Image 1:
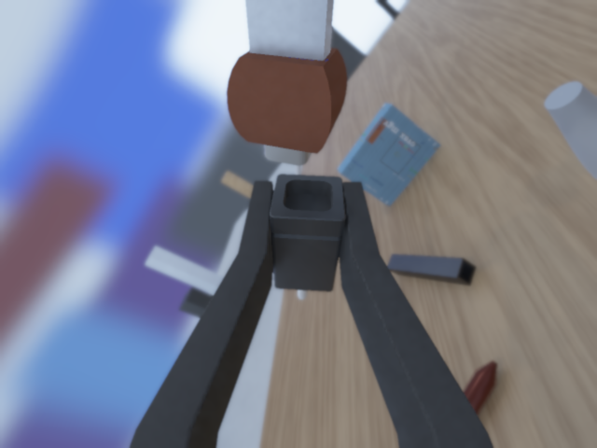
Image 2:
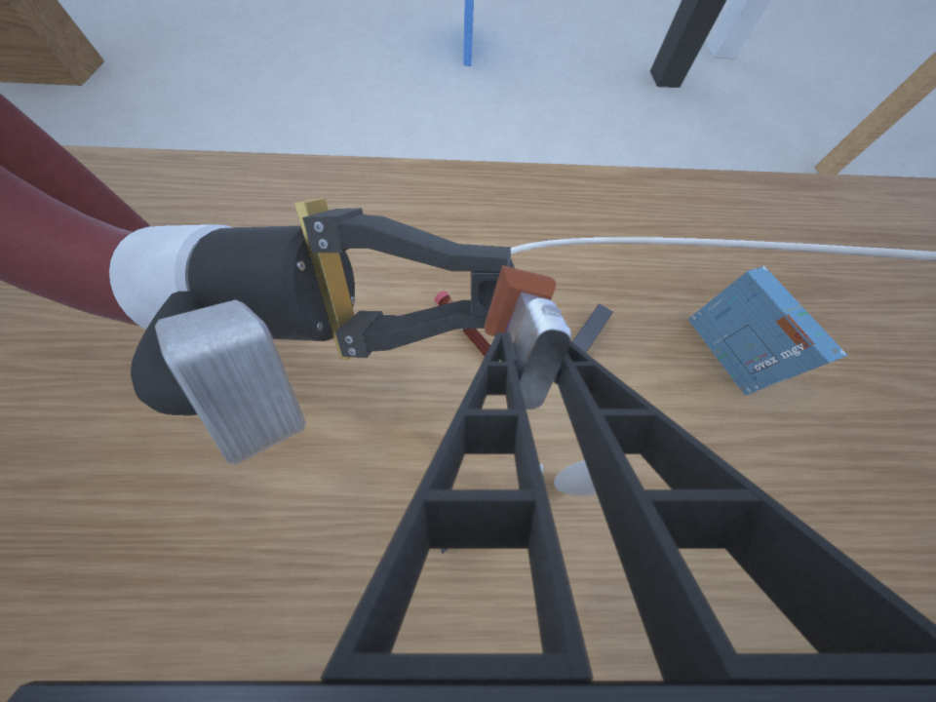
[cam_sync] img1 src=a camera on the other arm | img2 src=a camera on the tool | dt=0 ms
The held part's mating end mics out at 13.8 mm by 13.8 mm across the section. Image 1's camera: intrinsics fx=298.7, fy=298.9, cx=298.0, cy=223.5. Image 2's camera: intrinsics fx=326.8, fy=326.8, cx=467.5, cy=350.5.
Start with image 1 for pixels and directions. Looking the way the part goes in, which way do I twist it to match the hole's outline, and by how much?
Counterclockwise, 14°

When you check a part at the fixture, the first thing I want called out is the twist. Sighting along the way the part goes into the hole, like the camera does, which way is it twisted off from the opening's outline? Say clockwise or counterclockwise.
clockwise

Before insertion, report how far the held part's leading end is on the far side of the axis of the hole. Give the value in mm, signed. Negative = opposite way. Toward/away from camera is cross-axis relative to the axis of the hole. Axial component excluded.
8.2

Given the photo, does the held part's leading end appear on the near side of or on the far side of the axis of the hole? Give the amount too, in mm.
8.2 mm to the far side

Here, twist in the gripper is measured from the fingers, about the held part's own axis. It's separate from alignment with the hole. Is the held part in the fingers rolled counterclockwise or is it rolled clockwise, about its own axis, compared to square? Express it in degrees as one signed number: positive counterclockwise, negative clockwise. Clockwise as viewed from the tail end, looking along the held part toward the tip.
-14

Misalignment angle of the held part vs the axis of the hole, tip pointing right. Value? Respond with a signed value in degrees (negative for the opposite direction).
0
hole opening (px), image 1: [308, 194]
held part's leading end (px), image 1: [290, 152]
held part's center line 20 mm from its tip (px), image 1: [290, 87]
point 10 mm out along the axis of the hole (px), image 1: [309, 168]
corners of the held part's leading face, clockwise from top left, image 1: [278, 139], [315, 146], [304, 167], [263, 159]
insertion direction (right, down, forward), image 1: [-0.02, 0.72, 0.69]
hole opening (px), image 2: [494, 295]
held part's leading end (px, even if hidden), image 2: [513, 290]
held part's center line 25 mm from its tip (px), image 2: [520, 313]
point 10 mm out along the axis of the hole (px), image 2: [495, 303]
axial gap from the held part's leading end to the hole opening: 10.3 mm
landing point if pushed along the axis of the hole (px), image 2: [510, 283]
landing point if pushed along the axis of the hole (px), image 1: [290, 179]
